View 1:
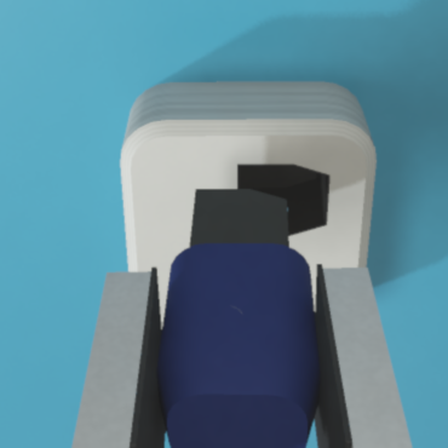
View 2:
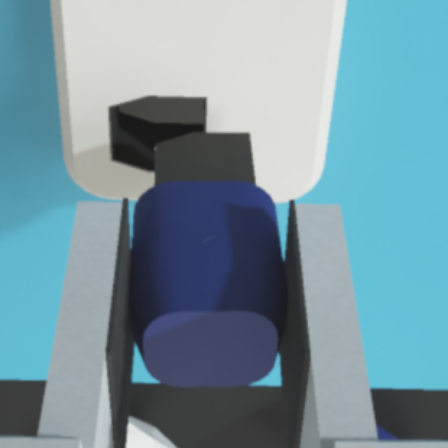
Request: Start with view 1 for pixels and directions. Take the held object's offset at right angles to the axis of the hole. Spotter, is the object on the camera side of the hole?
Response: Yes
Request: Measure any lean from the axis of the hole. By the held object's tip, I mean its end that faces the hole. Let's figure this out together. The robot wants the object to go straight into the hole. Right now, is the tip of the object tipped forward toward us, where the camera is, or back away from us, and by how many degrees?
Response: Forward toward us, 1.8 degrees.
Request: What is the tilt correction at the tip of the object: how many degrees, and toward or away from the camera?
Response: 1.8° away from the camera
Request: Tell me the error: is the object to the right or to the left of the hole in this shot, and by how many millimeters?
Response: To the left, 6 millimeters
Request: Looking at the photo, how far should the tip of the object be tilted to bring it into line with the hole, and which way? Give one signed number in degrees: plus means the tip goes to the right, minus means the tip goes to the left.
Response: -2.0°
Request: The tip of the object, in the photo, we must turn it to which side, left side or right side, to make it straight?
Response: left
